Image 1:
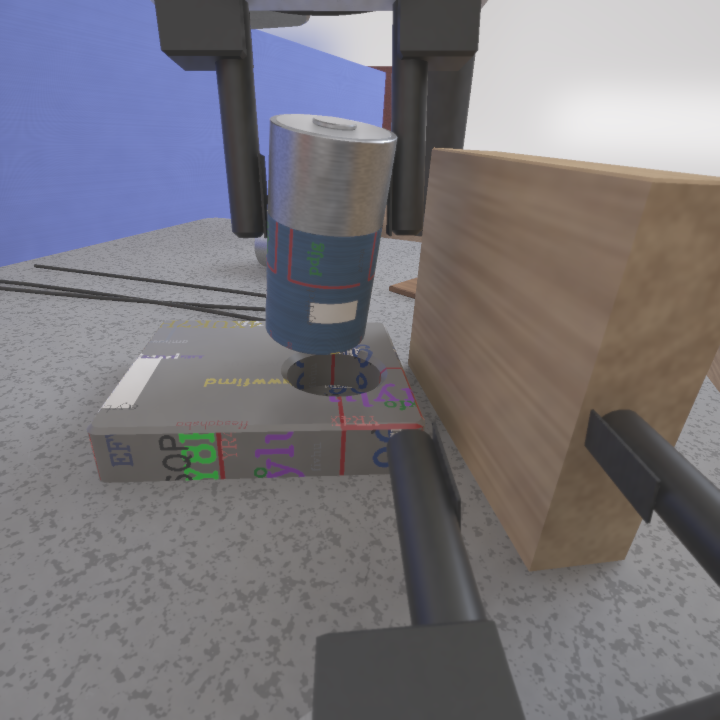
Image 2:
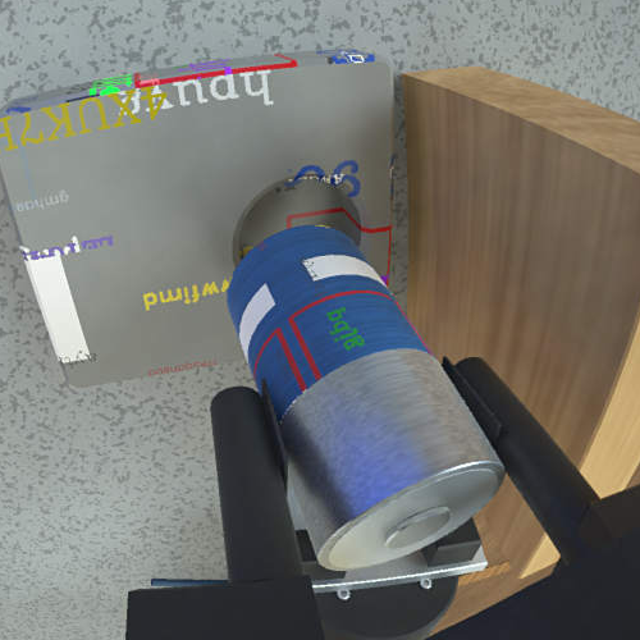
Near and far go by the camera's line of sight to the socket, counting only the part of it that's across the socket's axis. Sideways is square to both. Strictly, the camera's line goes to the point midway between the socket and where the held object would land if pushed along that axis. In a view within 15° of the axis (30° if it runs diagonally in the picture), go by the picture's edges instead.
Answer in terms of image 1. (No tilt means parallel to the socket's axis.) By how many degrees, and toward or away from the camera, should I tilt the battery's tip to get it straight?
9 degrees, toward the camera.
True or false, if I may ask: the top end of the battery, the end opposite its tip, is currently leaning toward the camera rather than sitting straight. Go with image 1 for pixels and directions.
True
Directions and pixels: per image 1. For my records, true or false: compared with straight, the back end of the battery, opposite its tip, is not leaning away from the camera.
True
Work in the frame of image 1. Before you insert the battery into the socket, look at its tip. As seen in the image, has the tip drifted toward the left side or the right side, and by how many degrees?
The left side, 4 degrees
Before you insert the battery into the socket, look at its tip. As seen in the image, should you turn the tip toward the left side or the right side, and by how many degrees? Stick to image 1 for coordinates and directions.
The right side, 4 degrees
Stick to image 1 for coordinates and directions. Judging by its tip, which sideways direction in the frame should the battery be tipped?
Right
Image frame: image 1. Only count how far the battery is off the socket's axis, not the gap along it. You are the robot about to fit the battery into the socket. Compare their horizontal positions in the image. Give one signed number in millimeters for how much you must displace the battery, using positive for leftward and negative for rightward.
-6.8 mm
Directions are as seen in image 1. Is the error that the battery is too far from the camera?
No
